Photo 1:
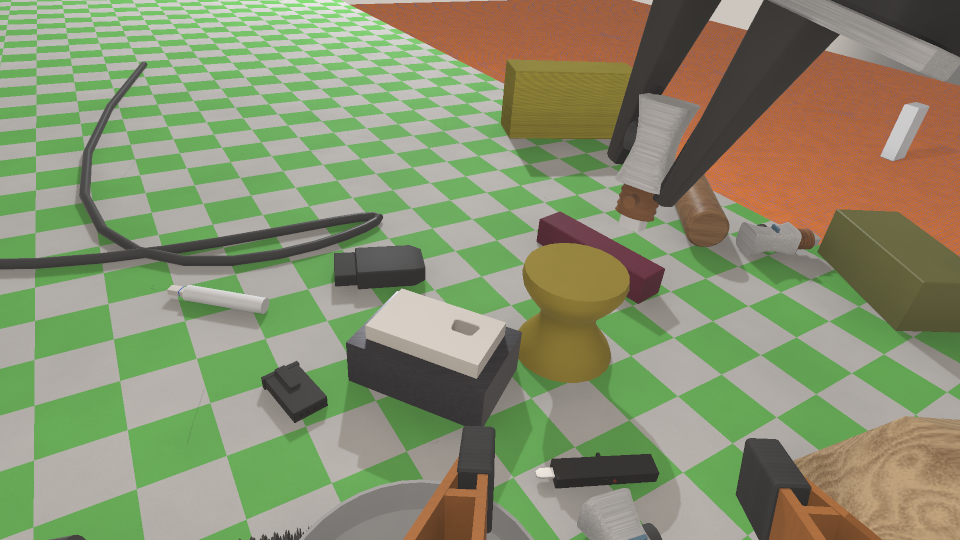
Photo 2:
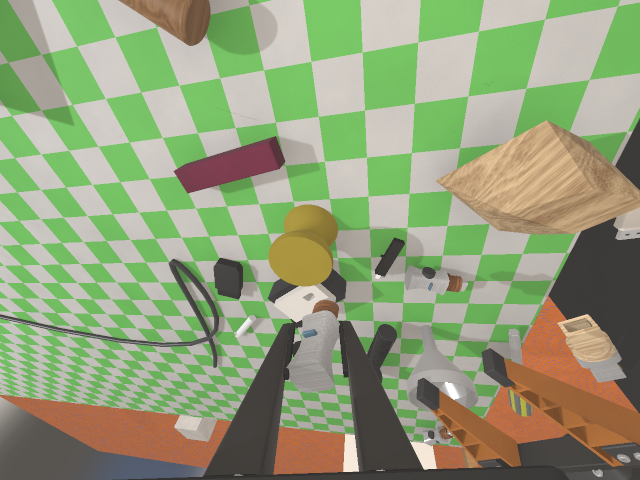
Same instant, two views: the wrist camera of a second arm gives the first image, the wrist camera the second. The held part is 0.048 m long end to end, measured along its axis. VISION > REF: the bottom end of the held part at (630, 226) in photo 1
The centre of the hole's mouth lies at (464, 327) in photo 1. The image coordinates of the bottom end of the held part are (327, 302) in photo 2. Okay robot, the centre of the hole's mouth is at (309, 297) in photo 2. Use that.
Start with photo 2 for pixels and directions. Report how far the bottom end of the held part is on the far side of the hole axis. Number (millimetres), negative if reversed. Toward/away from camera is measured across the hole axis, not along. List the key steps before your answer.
Photo 2: tip at (327, 302), hole at (309, 297)
Photo 1: tip at (630, 226), hole at (464, 327)
Let g be the gap along the axis, d the offset away from photo 2's camera, and s the offset to the right in photo 2
s ≈ 13.3 mm
In photo 2 it looks 0.3 mm out along the axis: 0.76 g + 0.65 d - 0.02 s = 0.3
In photo 1 it looks 60.4 mm across the axis (right is positive): -0.96 d + 0.29 s = 60.4
Solving: g = 51.1 mm, d = -58.9 mm
=> -58.9

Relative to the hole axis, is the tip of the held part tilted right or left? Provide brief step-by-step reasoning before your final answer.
Tip at (327, 302)
30 mm back along its center line: (317, 343)
If it were straight, that would be at (320, 349)
The difference has a component of 4.3 px left
At about 2.03 px/mm, that's 4.3 / 2.03 = 2.1 mm
Its tail end leans asin(2.1 / 30) = 4° that way, so its tip points right
=> right

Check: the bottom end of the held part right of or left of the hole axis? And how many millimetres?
13.3 mm right

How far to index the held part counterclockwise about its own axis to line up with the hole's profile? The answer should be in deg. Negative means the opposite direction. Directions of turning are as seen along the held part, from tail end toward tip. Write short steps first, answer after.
Across its tip, its midline runs from (320, 304) to (334, 300)
Matched to the hole, that would run from (321, 305) to (333, 298)
So it's rolled about 13° clockwise
=> 13

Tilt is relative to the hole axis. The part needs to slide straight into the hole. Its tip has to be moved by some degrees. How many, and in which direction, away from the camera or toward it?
7 degrees, toward the camera.
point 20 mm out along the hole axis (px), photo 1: (467, 288)
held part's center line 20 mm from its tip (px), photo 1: (645, 177)
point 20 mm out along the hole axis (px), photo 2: (305, 315)
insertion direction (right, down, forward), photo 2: [0.14, -0.58, 0.80]
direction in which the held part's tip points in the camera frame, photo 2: [0.19, -0.46, 0.87]
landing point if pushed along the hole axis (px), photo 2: (335, 249)
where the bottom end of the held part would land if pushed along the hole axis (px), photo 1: (605, 331)
